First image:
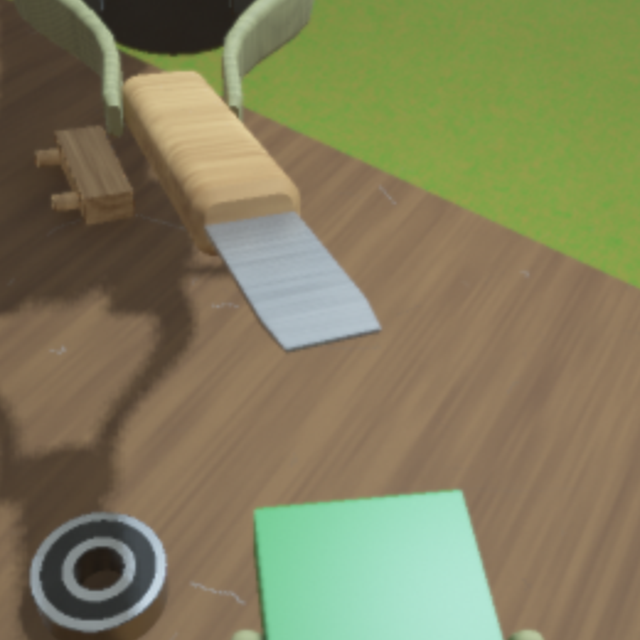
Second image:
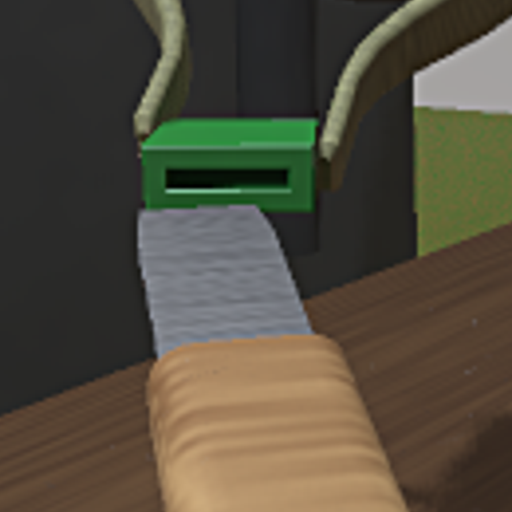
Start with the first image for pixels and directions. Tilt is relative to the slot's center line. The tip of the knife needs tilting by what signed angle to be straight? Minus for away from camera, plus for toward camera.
-13°
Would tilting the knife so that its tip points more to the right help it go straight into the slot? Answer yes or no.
no
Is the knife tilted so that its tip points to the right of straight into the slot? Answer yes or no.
yes
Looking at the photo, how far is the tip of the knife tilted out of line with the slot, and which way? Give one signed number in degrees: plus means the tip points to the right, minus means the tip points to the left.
15°
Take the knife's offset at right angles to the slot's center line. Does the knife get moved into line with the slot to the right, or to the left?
left
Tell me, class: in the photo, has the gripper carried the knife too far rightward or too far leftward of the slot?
It has carried it too far rightward.
